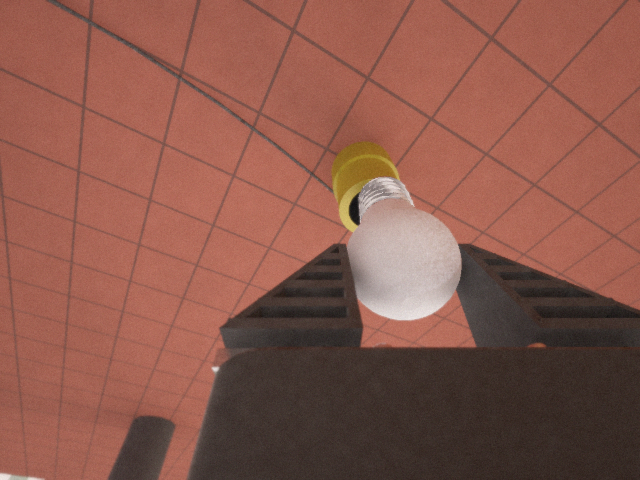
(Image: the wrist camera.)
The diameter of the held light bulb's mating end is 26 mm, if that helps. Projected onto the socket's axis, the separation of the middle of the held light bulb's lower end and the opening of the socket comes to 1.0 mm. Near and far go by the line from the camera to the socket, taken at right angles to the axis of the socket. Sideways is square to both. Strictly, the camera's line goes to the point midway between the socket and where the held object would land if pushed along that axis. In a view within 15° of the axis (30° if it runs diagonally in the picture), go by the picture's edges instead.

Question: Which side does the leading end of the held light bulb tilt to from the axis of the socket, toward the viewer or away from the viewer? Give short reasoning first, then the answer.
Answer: Leading end at (382, 198)
50 mm back along its center line: (398, 257)
If it were straight, that would be at (405, 261)
The difference has a component of 5.7 px toward the viewer
At about 1.89 px/mm, that's 5.7 / 1.89 = 3.0 mm
Its rear end leans asin(3.0 / 50) = 3° that way, so its leading end points away from the viewer
Answer: away
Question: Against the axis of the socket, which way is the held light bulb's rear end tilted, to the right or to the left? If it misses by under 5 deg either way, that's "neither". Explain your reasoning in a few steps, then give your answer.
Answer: Leading end at (382, 198)
50 mm back along its center line: (398, 257)
If it were straight, that would be at (405, 261)
The difference has a component of 5.4 px to the left
At about 2.66 px/mm, that's 5.4 / 2.66 = 2.0 mm
Its rear end leans asin(2.0 / 50) = 2° that way, so its leading end points to the right
Answer: neither
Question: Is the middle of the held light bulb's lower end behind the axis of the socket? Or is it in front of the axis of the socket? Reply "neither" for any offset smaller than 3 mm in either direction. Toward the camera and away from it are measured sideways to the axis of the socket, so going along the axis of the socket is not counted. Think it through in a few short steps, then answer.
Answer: Leading end at (382, 198), socket at (372, 209)
Gap along the axis ≈ 1.0 mm
Pushed straight in, it lands at (382, 197)
Its miss has a component of 8.5 px toward the viewer
Scale that way ≈ 1.59 px/mm
Offset = 8.5 / 1.59 = 5.3 mm
Answer: in front
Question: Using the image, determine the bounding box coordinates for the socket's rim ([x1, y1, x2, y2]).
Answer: [348, 187, 397, 229]
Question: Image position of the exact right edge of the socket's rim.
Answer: (396, 201)
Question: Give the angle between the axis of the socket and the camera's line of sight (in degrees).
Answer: 33 deg
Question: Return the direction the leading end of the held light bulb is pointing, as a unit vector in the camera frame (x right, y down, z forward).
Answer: [0.06, -0.56, 0.83]
